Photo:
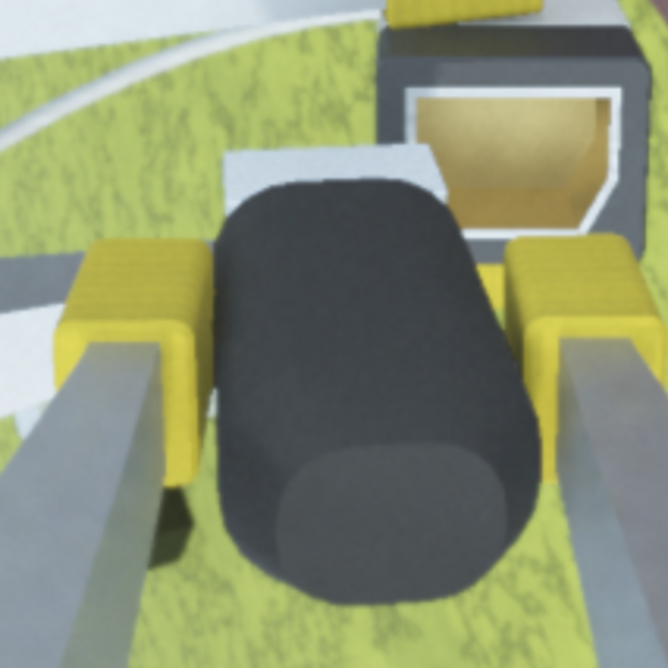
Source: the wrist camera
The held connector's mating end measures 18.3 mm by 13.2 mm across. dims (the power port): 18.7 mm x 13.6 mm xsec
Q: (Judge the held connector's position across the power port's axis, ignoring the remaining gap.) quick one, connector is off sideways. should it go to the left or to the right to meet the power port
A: to the right
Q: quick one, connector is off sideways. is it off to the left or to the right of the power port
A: to the left
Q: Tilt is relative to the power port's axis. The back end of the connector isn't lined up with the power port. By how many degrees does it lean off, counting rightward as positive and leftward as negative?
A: +7°
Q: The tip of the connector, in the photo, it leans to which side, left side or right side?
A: left
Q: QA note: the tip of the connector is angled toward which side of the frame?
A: Left
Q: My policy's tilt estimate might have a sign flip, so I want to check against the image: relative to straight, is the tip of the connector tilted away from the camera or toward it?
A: The tip is tilted toward the camera.
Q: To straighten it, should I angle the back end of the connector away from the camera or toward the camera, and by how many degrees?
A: Toward the camera, 2 degrees
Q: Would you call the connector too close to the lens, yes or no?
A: No
